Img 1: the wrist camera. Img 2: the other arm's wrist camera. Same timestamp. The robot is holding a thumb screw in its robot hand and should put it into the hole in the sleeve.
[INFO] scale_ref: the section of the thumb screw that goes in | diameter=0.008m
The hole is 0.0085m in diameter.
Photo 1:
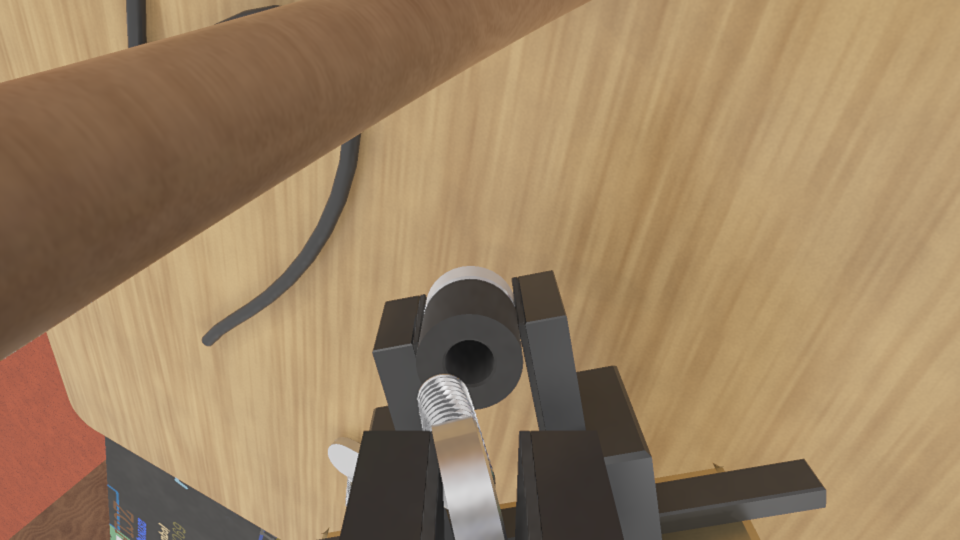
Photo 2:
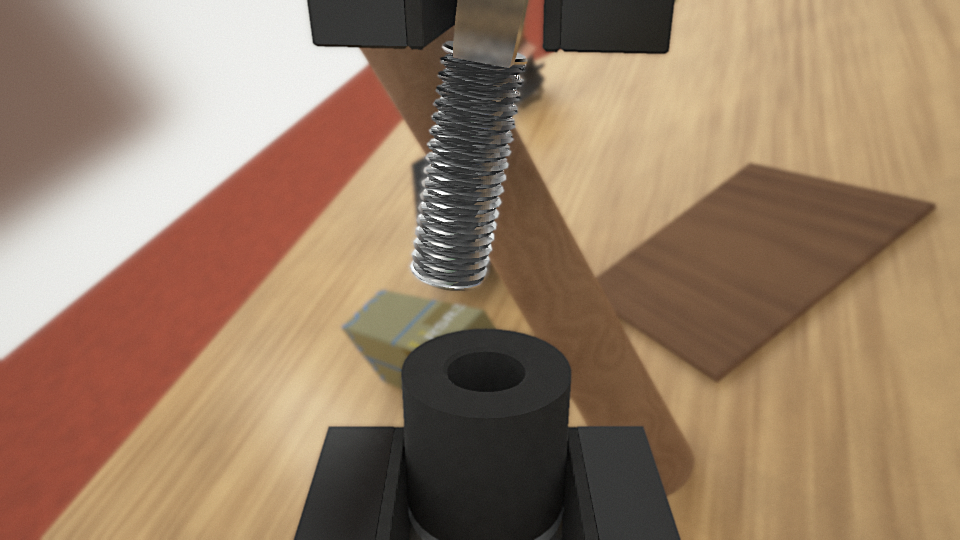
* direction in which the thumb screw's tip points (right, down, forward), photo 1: [-0.18, -0.34, 0.92]
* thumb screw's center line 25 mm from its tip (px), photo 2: (491, 17)
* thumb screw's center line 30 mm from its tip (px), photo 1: (476, 530)
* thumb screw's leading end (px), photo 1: (442, 395)
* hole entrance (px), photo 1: (469, 363)
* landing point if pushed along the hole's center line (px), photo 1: (445, 363)
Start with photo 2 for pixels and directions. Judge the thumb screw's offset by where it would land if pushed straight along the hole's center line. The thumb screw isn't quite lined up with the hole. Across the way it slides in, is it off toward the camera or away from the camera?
away
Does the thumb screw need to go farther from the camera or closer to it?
Closer to the camera, by 0.9 mm.
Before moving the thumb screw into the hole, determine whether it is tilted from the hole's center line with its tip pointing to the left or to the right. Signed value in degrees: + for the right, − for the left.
-10
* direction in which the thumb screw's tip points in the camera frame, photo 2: [-0.17, 0.89, 0.42]
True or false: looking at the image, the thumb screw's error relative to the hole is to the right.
False
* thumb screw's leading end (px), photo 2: (447, 274)
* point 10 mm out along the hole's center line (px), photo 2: (486, 282)
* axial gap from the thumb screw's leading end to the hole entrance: 10.6 mm
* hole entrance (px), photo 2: (486, 368)
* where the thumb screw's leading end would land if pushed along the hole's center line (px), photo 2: (449, 364)
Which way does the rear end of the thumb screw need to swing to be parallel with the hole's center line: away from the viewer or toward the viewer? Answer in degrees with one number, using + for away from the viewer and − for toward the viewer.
3
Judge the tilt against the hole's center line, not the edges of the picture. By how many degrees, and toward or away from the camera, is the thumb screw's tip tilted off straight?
3 degrees, away from the camera.
